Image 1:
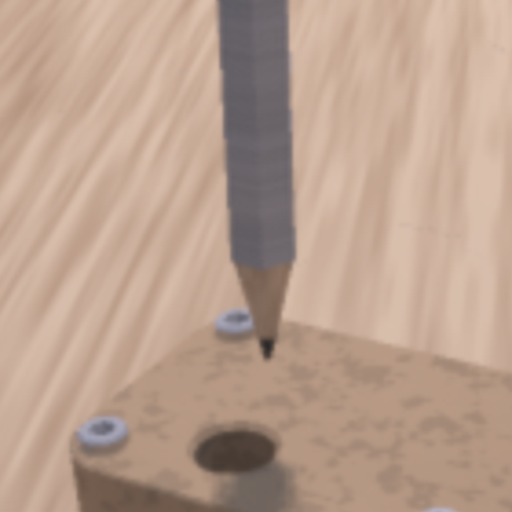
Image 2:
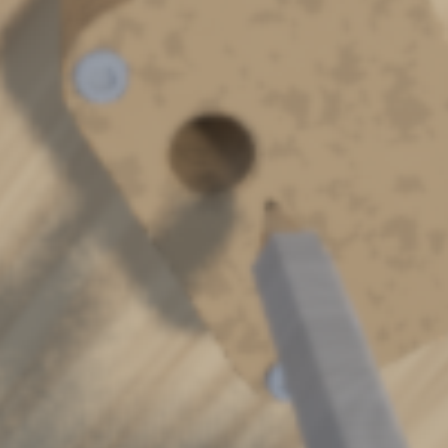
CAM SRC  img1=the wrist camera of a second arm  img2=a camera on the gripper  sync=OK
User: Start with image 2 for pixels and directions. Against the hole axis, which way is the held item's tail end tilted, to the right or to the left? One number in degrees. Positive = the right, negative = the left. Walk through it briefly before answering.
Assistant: Leading end at [269, 202]
30 mm back along its center line: [324, 354]
If it were straight, that would be at [315, 347]
The difference has a component of 7.4 px to the right
At about 11.47 px/mm, that's 7.4 / 11.47 = 0.6 mm
Its tail end leans asin(0.6 / 30) = 1° that way, so its leading end points to the left
Answer: 1
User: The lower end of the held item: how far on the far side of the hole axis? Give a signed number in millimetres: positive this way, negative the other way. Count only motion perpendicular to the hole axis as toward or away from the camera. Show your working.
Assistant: Image 2: leading end at [269, 202], hole at [212, 157]
Image 1: leading end at [267, 359], hole at [234, 446]
Let g be the gap along the axis, d the offset away from image 2's camera, and s the offset to the right in image 2
s ≈ 4.6 mm
In image 2 it looks 6.1 mm out along the axis: 0.4 g + 0.92 d - 0.03 s = 6.1
In image 1 it looks 9.7 mm out along the axis: 0.84 g - 0.41 d + 0.35 s = 9.7
Solving: g = 10.7 mm, d = 2.1 mm
Answer: 2.1
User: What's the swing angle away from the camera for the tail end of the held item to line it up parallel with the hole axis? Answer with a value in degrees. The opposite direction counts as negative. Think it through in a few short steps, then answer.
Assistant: Leading end at [269, 202]
30 mm back along its center line: [324, 354]
If it were straight, that would be at [315, 347]
The difference has a component of 9.4 px further from the camera
At about 9.71 px/mm, that's 9.4 / 9.71 = 1.0 mm
Its tail end leans asin(1.0 / 30) = 2° that way, so its leading end points nearer to the camera
Answer: -2
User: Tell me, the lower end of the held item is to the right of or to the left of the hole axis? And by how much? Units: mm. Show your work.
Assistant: Leading end at [269, 202], hole at [212, 157]
Gap along the axis ≈ 10.7 mm
Pushed straight in, it lands at [256, 162]
Its miss has a component of 40.9 px to the right
Scale that way ≈ 8.91 px/mm
Offset = 40.9 / 8.91 = 4.6 mm
Answer: Right, 4.6 mm
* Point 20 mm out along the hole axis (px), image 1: [219, 298]
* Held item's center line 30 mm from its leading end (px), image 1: [257, 119]
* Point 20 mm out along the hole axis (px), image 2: [232, 235]
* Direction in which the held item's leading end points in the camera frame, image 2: [-0.02, -0.45, 0.89]
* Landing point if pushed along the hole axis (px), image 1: [274, 436]
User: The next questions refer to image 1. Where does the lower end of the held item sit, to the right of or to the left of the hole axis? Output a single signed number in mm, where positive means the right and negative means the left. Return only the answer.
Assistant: 4.8
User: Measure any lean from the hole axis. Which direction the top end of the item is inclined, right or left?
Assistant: It is inclined to the right.
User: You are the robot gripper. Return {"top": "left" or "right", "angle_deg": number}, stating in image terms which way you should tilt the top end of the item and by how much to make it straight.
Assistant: {"top": "left", "angle_deg": 2}
